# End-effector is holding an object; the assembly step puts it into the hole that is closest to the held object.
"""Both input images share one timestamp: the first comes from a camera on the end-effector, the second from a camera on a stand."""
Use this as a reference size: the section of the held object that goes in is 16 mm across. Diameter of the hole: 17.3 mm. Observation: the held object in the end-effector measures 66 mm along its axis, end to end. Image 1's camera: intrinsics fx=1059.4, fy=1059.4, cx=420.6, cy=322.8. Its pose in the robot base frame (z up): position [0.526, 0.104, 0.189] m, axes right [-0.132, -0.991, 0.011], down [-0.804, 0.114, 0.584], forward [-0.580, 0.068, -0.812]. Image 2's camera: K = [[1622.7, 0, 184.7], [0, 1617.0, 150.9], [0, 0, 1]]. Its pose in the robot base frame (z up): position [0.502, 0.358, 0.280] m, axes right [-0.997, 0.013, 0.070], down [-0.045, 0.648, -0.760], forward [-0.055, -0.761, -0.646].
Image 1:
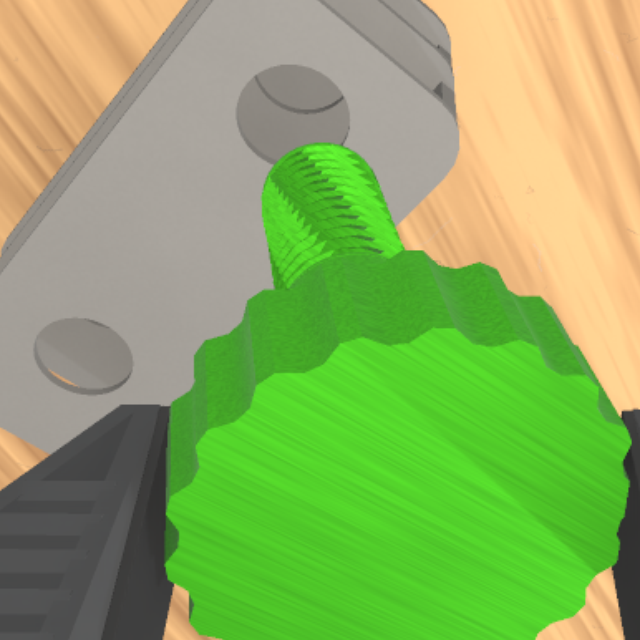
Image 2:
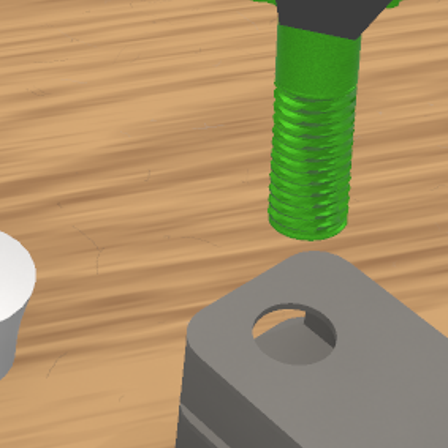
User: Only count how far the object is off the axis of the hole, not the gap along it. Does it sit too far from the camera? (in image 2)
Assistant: Yes.

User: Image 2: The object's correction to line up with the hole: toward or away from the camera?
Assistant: Toward

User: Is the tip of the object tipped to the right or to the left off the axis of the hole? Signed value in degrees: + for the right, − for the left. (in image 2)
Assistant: 5

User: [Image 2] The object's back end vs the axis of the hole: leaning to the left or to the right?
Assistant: left

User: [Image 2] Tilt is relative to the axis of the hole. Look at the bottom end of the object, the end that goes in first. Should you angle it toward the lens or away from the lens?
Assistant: away

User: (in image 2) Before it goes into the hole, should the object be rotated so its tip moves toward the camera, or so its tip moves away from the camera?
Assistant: It should be rotated so its tip moves away from the camera.
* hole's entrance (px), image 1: (293, 118)
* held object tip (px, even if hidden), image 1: (320, 196)
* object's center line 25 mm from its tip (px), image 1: (344, 287)
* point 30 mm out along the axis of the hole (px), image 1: (273, 217)
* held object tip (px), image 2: (307, 221)
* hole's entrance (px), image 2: (294, 333)
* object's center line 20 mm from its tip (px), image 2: (312, 132)
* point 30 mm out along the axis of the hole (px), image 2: (312, 226)
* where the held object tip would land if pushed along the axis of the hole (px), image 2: (292, 312)
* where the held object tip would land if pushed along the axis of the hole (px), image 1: (331, 113)

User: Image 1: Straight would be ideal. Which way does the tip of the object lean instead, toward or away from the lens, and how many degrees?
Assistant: Away from the lens, 6°
